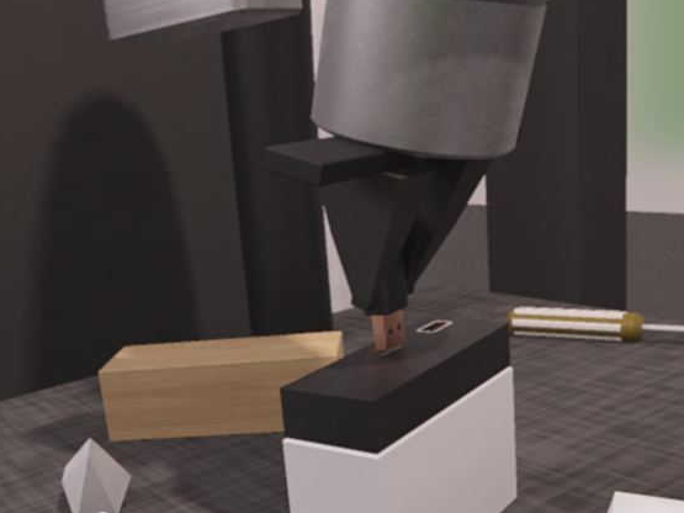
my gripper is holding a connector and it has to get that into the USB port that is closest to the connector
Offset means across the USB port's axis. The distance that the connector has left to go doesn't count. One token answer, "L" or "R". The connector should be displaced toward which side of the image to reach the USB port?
L
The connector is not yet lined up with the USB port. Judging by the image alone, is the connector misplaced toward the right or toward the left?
Toward the right
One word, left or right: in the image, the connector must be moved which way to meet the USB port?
left
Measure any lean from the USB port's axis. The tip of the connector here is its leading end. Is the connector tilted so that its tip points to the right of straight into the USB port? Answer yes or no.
yes
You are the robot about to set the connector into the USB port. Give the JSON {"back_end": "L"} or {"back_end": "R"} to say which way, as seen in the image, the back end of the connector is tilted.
{"back_end": "L"}
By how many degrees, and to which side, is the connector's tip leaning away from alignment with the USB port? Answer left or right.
3 degrees, right
